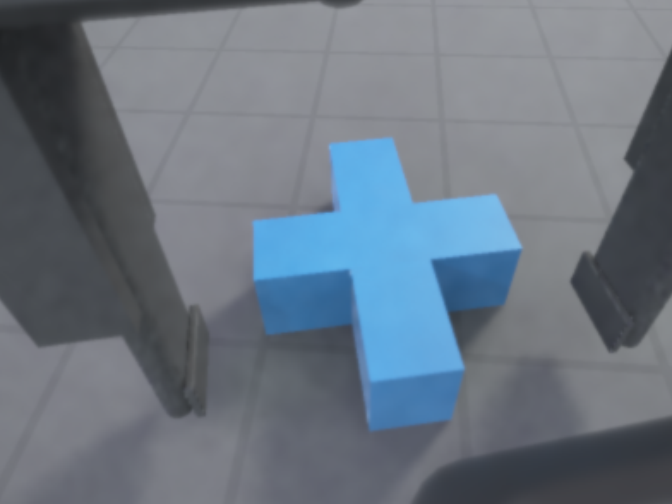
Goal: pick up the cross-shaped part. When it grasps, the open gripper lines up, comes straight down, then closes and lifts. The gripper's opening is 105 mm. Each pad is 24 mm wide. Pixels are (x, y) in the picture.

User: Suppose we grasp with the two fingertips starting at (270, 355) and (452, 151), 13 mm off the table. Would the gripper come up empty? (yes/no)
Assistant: no
